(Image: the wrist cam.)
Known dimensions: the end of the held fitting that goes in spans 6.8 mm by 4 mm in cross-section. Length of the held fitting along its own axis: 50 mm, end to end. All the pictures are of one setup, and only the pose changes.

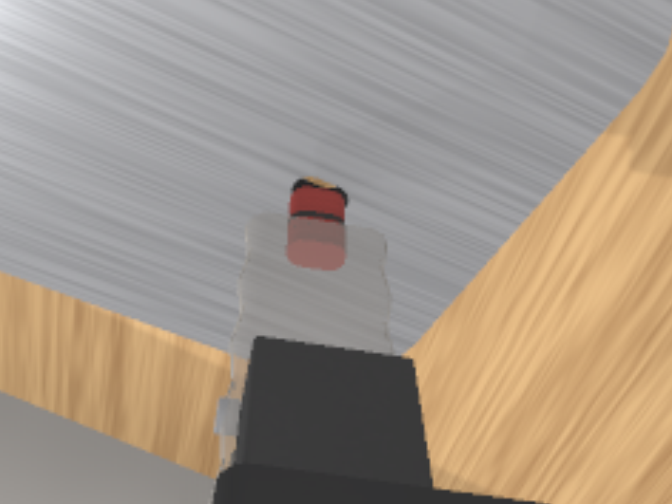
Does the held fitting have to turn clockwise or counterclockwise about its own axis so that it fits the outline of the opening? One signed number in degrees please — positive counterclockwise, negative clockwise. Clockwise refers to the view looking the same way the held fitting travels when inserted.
-17

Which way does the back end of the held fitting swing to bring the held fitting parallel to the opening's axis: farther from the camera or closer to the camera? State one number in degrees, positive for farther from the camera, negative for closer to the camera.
3
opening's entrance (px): [319, 196]

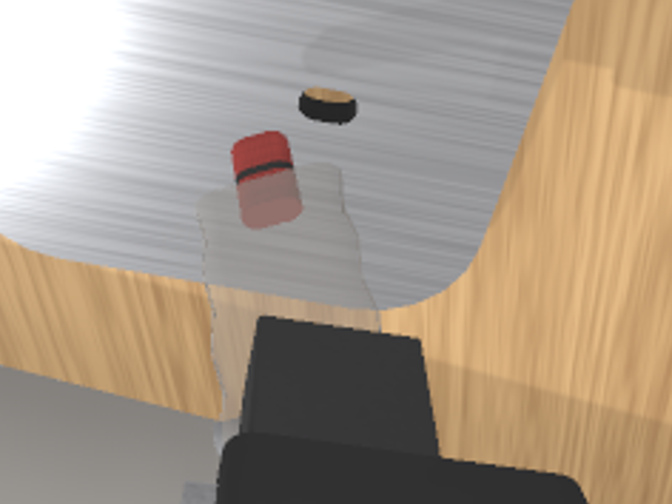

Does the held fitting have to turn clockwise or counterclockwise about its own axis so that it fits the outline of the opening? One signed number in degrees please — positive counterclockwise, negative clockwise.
-23

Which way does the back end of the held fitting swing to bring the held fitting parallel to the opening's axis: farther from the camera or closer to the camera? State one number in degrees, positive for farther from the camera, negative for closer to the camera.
-11
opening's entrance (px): [328, 106]

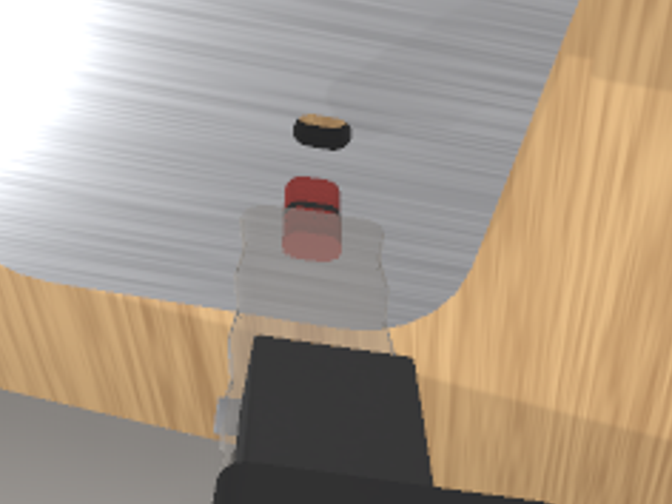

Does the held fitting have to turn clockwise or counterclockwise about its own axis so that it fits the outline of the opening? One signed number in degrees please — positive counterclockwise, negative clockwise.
-1

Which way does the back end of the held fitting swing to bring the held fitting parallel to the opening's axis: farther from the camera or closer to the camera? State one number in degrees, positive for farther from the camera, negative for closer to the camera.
-2
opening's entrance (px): [322, 132]

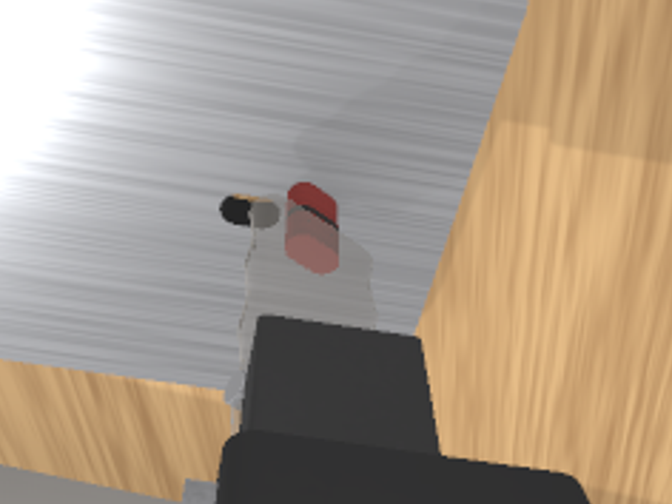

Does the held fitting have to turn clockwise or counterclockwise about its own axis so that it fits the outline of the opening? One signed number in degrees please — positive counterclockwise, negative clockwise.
29

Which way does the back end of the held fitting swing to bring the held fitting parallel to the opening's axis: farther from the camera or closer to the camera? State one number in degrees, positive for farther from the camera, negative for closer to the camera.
0
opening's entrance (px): [250, 211]

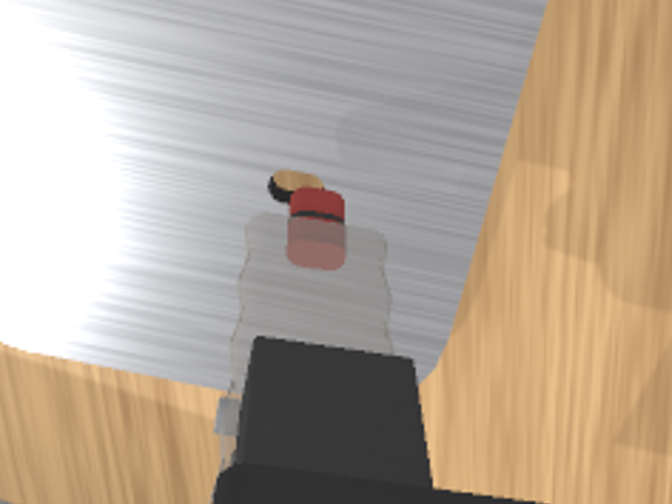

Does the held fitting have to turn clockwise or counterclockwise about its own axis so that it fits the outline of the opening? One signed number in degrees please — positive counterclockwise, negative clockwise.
-1

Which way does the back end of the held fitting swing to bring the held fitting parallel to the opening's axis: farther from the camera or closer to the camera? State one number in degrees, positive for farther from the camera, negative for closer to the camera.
-15
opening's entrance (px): [296, 188]

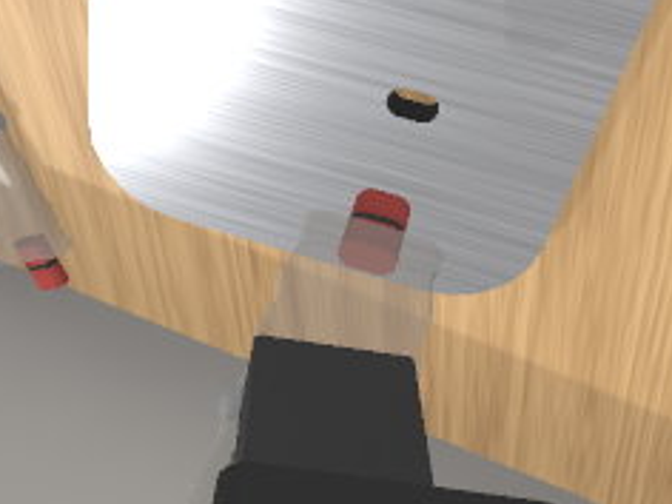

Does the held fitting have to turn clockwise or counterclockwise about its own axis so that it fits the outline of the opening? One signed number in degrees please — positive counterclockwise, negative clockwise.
0

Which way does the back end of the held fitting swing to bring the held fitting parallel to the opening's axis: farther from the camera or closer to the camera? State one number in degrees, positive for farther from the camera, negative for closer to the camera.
0
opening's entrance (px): [412, 105]

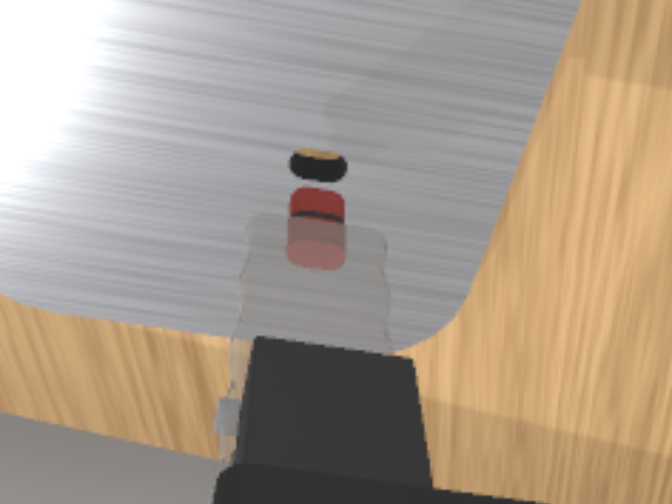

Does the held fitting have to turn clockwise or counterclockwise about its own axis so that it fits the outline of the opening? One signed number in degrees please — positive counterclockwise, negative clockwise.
0

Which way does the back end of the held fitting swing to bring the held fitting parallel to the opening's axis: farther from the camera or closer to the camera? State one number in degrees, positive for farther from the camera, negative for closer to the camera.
0
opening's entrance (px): [318, 165]
